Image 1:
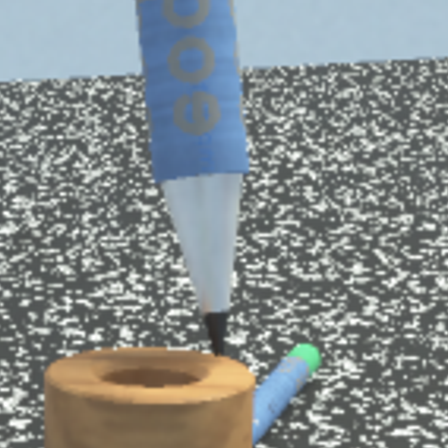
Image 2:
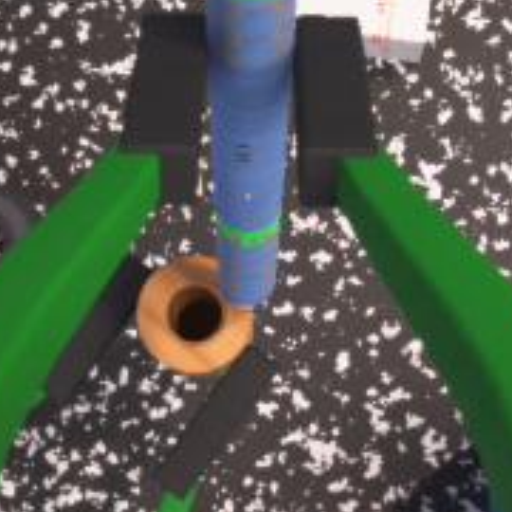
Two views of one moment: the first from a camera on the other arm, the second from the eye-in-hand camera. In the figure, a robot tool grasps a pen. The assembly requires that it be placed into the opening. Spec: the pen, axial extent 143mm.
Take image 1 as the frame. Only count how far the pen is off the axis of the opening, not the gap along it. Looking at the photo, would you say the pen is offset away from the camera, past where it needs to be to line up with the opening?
Yes
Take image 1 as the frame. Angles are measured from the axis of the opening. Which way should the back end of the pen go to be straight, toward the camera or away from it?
Toward the camera, by 11°.
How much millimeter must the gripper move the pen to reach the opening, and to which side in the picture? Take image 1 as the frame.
7.7 mm to the left
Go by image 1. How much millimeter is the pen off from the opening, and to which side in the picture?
7.7 mm to the right
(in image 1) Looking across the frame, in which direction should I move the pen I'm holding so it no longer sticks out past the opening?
To the left.
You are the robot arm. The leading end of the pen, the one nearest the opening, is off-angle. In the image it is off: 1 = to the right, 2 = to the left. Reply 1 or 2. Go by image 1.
1
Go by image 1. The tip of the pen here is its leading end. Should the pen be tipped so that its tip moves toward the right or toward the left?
Its tip should move toward the left.
